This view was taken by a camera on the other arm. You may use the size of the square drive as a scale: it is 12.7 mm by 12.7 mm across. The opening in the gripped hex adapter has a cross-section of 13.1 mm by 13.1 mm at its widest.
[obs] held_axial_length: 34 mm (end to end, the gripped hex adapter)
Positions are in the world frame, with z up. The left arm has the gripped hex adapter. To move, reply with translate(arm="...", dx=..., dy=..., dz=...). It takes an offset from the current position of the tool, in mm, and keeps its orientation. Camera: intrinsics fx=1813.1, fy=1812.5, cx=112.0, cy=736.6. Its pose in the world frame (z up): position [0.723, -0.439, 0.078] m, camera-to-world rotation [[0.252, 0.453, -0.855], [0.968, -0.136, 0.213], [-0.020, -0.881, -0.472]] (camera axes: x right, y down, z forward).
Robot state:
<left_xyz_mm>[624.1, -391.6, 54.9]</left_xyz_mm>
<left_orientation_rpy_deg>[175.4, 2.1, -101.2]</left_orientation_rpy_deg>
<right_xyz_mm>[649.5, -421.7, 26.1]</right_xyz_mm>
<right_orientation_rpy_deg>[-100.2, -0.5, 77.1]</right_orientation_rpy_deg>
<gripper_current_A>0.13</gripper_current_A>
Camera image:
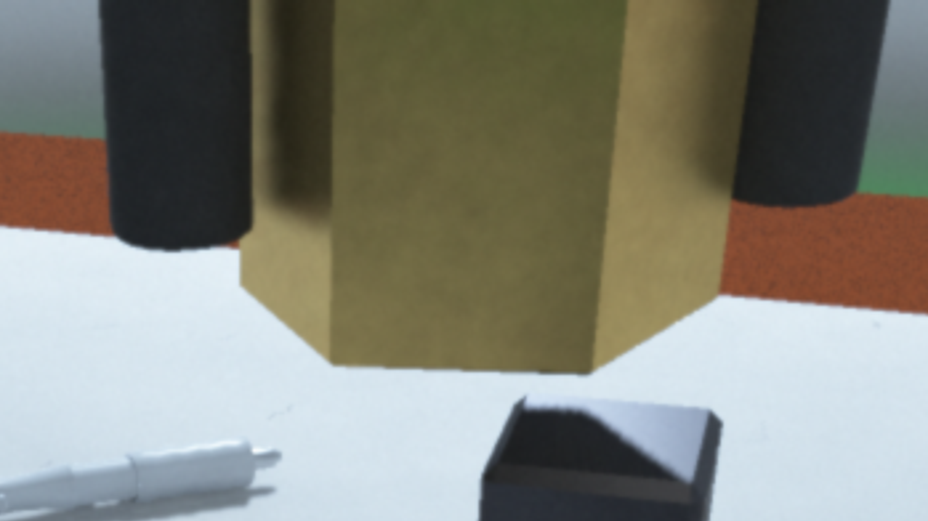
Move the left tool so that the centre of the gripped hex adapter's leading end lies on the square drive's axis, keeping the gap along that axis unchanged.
translate(arm="left", dx=7.8, dy=5.5, dz=-0.3)
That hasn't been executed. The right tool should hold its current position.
translate(arm="right", dx=0.0, dy=0.0, dz=0.0)
